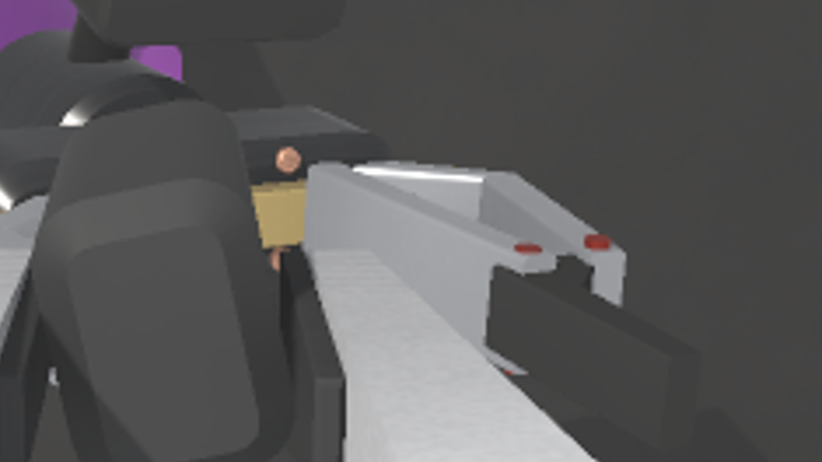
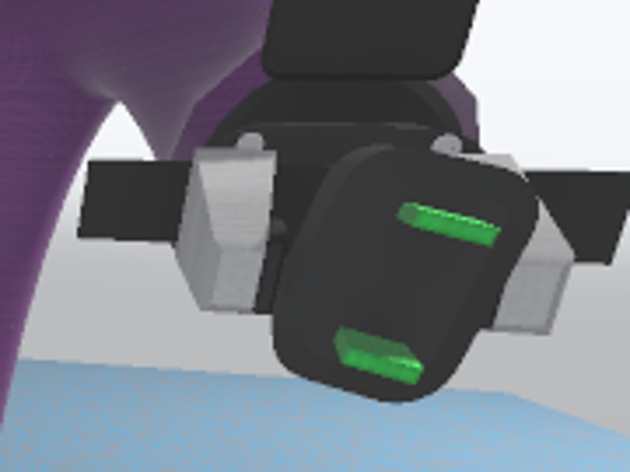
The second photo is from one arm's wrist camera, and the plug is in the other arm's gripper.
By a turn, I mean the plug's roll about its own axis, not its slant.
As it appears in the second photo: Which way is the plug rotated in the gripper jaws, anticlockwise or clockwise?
Clockwise

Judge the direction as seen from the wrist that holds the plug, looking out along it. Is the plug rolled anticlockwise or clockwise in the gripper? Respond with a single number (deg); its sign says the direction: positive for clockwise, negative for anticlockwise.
-13

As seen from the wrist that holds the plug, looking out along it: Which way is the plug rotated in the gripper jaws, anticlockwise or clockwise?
Anticlockwise

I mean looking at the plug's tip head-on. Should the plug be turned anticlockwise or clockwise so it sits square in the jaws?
Anticlockwise
